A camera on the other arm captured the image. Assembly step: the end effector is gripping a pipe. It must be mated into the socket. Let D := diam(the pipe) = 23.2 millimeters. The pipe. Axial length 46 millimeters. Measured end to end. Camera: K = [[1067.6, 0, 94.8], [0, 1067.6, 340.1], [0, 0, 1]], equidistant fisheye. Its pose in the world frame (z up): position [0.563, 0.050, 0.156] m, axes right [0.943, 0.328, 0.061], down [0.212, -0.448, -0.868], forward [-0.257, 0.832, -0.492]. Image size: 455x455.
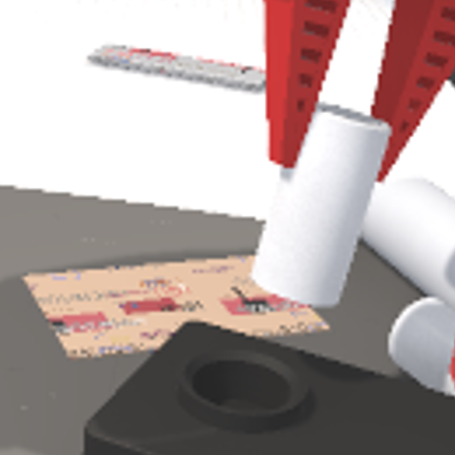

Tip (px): (294, 287)
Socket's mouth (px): (242, 379)
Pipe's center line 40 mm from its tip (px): (339, 135)
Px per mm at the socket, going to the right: 4.1
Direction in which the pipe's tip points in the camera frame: [-0.22, 0.90, 0.38]
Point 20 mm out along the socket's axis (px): (253, 306)
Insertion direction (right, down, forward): [-0.06, 0.87, 0.49]
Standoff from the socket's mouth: 18.3 mm
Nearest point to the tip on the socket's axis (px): (252, 313)
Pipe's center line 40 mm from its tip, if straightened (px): (318, 136)
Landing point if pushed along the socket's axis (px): (284, 350)
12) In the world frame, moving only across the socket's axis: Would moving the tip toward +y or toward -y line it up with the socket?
-y
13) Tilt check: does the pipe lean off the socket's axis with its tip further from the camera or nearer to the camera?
Nearer
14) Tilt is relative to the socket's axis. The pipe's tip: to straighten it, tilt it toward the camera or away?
Away, by 9°.
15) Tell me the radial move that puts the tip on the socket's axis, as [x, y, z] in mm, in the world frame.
[-7.1, -18.6, 0.0]
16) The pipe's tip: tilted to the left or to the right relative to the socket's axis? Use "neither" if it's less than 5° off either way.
Left
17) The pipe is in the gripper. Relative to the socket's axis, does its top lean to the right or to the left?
Right
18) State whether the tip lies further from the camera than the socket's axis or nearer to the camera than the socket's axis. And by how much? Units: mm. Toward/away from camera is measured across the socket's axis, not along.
Further, 17.7 mm
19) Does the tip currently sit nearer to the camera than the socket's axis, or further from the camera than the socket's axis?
Further
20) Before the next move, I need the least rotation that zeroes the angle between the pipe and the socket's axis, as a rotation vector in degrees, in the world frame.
[9, -7, 0]
